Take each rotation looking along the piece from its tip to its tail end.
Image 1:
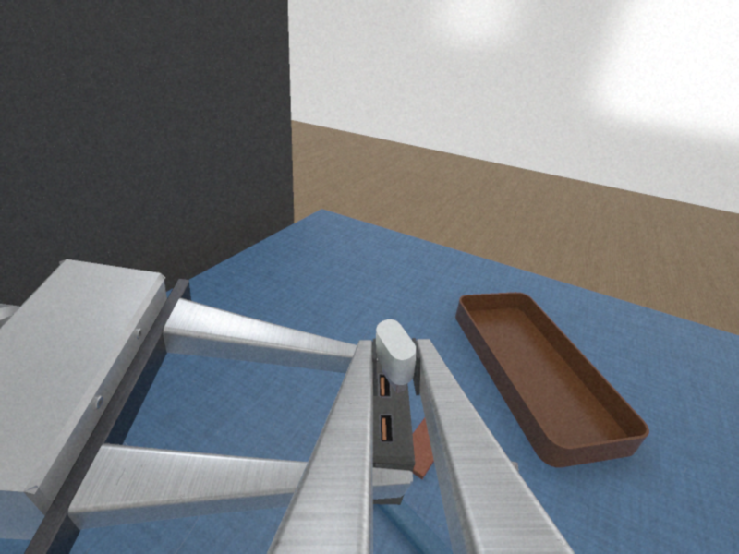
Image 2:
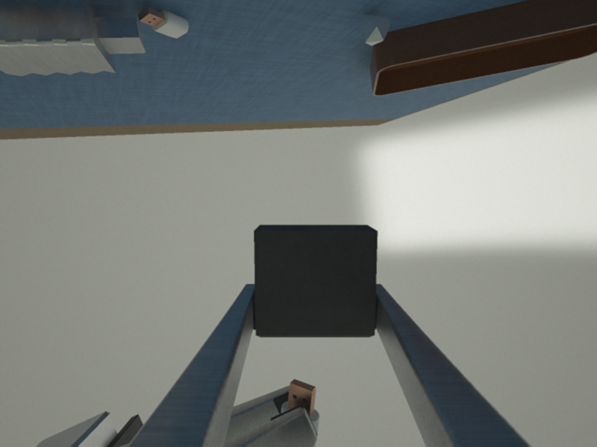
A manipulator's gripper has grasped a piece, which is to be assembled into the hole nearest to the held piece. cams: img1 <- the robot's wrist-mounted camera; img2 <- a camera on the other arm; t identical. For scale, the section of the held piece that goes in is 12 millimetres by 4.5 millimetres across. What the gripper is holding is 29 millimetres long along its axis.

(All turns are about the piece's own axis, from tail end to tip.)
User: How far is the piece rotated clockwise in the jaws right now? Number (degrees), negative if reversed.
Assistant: 28

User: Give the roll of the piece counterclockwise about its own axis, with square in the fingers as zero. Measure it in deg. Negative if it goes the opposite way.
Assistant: -28
